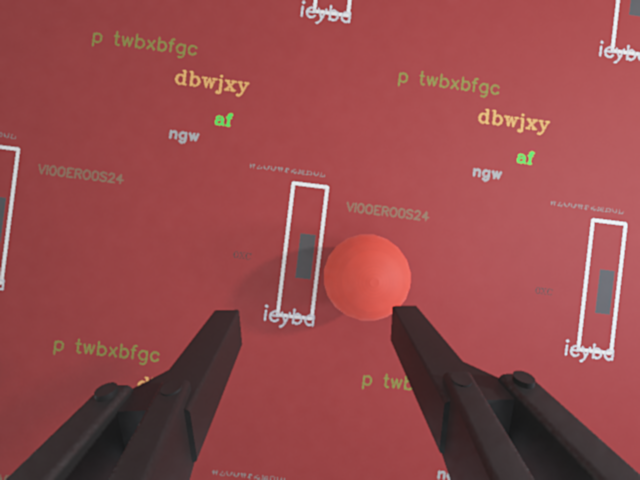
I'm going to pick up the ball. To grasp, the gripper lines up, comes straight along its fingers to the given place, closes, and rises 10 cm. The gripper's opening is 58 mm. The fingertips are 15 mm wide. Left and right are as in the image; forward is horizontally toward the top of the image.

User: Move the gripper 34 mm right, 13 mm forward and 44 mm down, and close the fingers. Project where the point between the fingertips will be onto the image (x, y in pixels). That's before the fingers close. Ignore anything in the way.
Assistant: [379, 278]

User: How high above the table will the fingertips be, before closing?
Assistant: 50 mm

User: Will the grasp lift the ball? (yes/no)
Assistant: no
